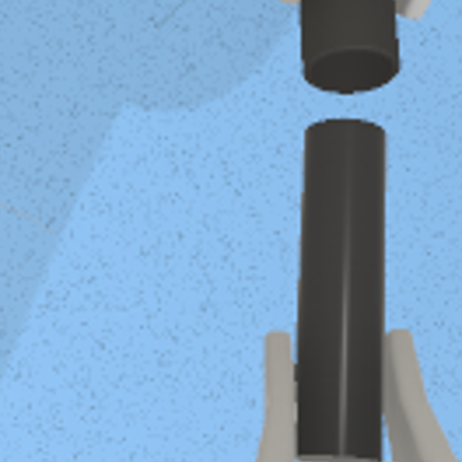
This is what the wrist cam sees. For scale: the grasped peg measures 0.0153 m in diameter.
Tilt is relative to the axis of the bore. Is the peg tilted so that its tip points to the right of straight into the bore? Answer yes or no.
yes

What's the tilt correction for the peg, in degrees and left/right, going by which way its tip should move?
4.8° left

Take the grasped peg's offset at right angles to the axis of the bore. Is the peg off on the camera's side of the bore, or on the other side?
the other side

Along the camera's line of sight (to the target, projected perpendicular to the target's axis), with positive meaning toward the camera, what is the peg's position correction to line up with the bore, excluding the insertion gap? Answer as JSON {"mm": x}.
{"mm": 4}

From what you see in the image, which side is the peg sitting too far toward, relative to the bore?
The left

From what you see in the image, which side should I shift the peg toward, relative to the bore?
The right
